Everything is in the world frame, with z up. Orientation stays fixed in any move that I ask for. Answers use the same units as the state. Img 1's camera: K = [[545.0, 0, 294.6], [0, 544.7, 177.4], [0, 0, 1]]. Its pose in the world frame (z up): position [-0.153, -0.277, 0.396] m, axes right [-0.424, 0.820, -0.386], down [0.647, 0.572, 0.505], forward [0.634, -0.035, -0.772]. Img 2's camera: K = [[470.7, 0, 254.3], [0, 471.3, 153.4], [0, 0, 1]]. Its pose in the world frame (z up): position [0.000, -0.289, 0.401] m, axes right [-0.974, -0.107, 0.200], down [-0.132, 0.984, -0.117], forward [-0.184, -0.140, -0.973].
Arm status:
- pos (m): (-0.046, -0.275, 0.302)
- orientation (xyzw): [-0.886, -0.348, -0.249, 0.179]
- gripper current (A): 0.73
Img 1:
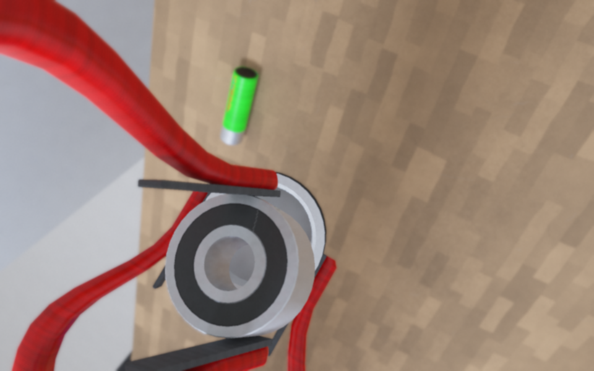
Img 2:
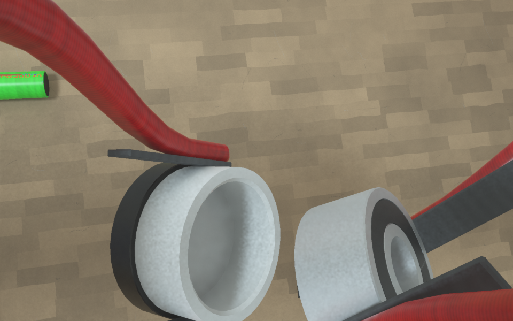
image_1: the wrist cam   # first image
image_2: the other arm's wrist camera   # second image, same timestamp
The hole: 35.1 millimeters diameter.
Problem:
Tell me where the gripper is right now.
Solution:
(-0.046, -0.275, 0.302)
